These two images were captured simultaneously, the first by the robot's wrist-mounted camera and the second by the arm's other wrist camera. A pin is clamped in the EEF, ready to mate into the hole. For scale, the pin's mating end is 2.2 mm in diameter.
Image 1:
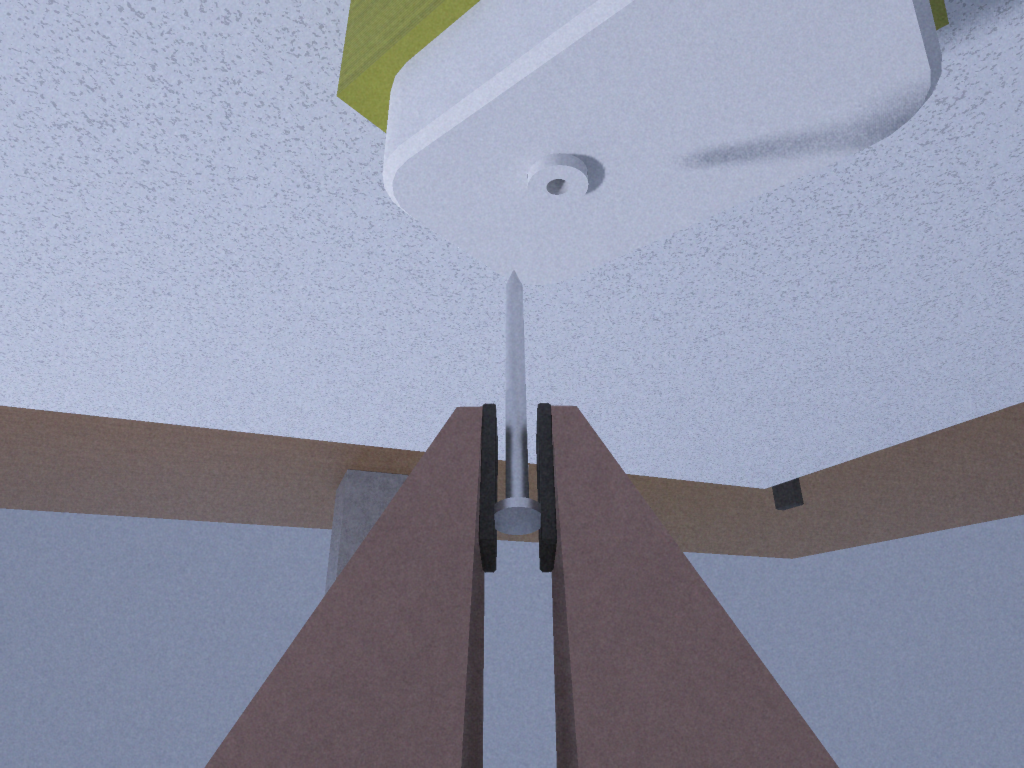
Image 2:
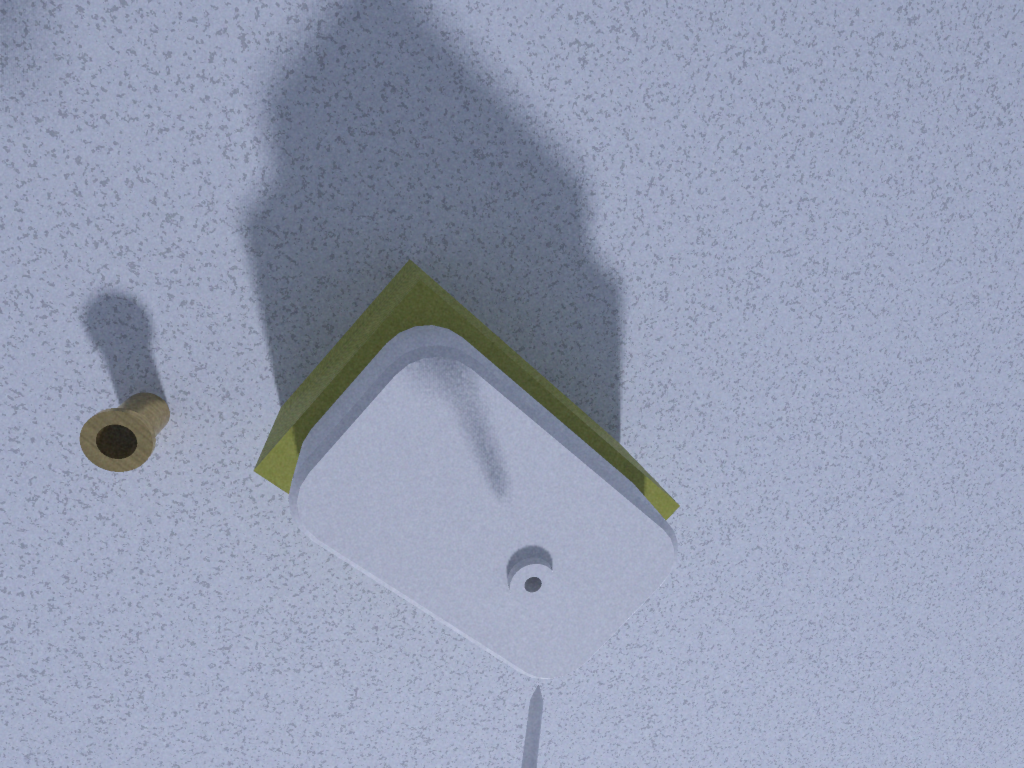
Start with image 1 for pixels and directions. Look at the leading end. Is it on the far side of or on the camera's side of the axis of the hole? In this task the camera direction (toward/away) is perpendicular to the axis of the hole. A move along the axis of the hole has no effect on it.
camera's side

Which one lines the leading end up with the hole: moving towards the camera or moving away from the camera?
away

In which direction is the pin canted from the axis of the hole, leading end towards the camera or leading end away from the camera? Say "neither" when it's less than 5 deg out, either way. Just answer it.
away

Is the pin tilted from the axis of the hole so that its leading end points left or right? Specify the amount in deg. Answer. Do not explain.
left, 1 deg
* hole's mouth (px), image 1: (557, 187)
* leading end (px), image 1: (513, 271)
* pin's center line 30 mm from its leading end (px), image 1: (516, 454)
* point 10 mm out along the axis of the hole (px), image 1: (560, 242)
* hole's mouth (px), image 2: (533, 584)
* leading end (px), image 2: (538, 685)
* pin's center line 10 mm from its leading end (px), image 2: (532, 736)
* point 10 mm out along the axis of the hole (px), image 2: (546, 617)
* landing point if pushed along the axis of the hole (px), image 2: (516, 618)
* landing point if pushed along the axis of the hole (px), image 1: (513, 167)
